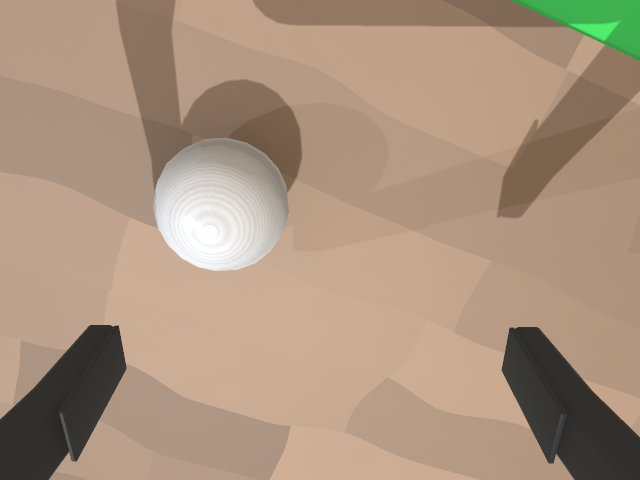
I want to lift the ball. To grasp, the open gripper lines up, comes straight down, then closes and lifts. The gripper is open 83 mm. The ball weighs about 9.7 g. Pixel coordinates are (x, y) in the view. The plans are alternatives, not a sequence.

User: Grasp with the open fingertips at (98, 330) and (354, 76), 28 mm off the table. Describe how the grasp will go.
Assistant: It slips out of the fingers as they lift.

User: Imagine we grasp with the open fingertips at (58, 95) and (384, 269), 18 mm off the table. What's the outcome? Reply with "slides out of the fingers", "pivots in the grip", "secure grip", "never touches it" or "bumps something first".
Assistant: secure grip

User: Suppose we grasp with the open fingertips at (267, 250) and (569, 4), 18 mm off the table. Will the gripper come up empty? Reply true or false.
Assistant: true

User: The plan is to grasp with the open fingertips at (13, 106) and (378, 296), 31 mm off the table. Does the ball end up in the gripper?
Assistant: No

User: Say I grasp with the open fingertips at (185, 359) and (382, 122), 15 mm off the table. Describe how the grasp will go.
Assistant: A finger catches its edge, and pushes it aside.

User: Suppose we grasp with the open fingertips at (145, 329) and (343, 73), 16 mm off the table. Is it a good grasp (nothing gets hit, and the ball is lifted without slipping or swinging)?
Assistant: Yes.

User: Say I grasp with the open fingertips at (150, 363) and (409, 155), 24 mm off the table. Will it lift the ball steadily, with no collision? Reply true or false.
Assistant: false

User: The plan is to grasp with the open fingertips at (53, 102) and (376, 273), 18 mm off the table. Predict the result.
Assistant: It's held firmly, and lifts cleanly.
